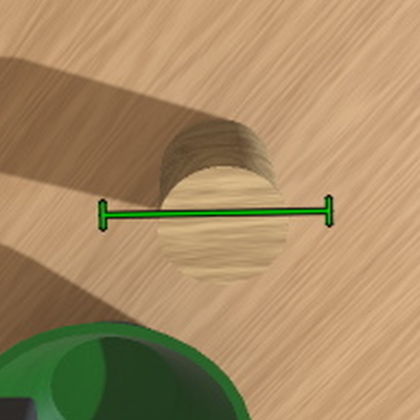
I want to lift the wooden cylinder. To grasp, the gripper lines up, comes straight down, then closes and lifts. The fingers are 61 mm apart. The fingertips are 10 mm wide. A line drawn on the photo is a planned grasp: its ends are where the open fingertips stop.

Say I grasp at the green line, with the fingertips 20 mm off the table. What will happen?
It's held firmly, and lifts cleanly.
